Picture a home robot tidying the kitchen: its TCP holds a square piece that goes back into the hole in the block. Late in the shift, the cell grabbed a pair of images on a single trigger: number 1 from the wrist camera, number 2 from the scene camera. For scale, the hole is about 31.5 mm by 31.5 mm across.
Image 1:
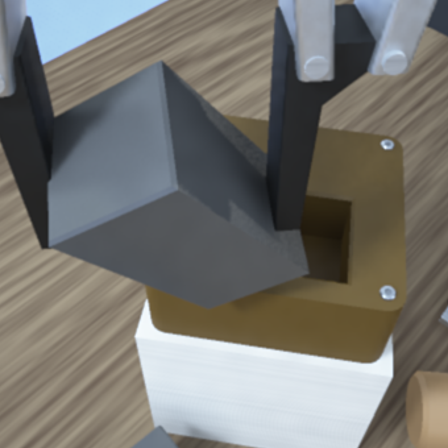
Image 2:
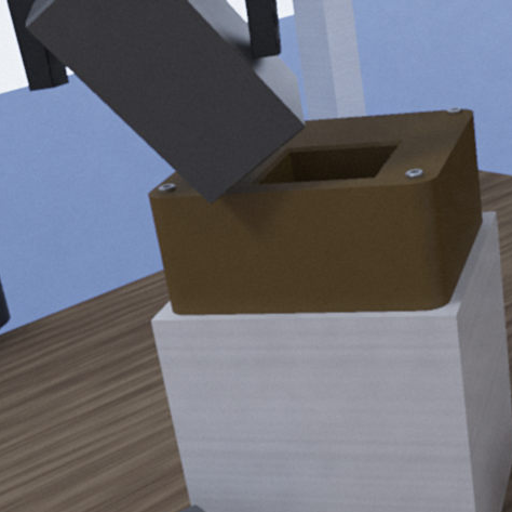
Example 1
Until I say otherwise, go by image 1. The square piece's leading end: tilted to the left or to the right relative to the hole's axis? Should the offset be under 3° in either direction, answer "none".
right
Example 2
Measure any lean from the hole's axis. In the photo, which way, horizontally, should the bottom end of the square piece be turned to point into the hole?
Left
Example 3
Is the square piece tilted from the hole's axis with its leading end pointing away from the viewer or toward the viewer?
away
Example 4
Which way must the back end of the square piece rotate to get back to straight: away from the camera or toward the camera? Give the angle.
Away from the camera, 20.7°
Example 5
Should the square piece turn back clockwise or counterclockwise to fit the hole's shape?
clockwise
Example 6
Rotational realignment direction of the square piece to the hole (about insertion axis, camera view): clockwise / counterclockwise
clockwise
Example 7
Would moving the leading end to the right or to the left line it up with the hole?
right
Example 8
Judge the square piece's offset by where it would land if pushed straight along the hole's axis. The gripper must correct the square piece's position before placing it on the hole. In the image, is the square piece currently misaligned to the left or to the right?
To the left
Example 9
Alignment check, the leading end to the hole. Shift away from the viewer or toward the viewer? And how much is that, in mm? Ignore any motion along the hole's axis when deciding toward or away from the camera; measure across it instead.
away, 13.6 mm
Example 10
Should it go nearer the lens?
No
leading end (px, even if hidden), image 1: (249, 240)
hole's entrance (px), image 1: (298, 230)
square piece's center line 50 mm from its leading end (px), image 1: (138, 171)
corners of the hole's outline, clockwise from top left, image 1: (255, 185), (352, 199), (348, 281), (239, 266)
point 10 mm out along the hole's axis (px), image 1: (302, 210)
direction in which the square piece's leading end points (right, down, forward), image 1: [0.47, 0.37, 0.80]
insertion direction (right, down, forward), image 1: [-0.04, 0.66, 0.75]
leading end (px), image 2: (256, 140)
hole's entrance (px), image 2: (328, 161)
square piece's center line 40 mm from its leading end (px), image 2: (144, 25)
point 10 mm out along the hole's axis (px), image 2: (323, 125)
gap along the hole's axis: 10.8 mm
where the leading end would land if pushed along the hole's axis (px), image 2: (263, 181)
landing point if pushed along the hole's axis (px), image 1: (247, 262)
